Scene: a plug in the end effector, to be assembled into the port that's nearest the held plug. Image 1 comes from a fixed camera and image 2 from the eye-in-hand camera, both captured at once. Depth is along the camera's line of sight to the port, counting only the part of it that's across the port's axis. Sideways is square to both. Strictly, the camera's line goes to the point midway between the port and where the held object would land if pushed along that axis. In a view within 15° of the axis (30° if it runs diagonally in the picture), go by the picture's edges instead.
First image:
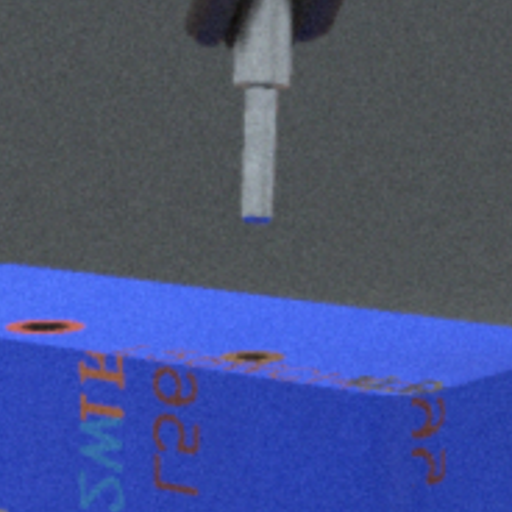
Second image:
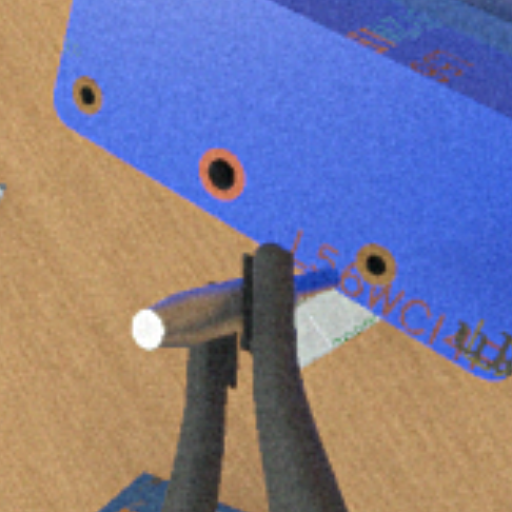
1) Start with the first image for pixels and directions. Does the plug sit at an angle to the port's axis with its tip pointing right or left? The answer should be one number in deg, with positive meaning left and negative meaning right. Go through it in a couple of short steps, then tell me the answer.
Tip at (256, 222)
20 mm back along its center line: (262, 70)
If it were straight, that would be at (255, 69)
The difference has a component of 7.4 px right
At about 7.69 px/mm, that's 7.4 / 7.69 = 1.0 mm
Its tail end leans asin(1.0 / 20) = 3° that way, so its tip points left
=> 3
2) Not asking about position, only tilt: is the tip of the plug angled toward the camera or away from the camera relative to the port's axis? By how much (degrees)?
toward, 14°
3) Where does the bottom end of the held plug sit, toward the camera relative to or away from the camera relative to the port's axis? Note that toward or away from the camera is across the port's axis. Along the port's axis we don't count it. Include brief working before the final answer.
The first image: tip at (256, 222), port at (252, 357)
The second image: tip at (331, 277), port at (375, 265)
Let g be the gap along the axis, d the offset away from the first image's camera, and s the offset to the right in the first image
s ≈ 0.7 mm
In the first image it looks 17.5 mm out along the axis: 0.98 g + 0.19 d = 17.5
In the second image it looks -3.3 mm across the axis (down is positive): -0.87 d + 0.5 s = -3.3
Solving: g = 17.0 mm, d = 4.2 mm
=> away
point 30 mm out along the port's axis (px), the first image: (250, 126)
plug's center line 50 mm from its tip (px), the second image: (148, 329)
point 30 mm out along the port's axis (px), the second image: (298, 332)
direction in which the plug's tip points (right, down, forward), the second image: [0.53, -0.02, 0.85]
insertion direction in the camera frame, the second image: [0.52, -0.26, 0.81]
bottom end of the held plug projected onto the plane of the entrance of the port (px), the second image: (373, 243)
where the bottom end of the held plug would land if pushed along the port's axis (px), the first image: (257, 351)
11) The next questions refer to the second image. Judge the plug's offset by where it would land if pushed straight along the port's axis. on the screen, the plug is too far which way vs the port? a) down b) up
b
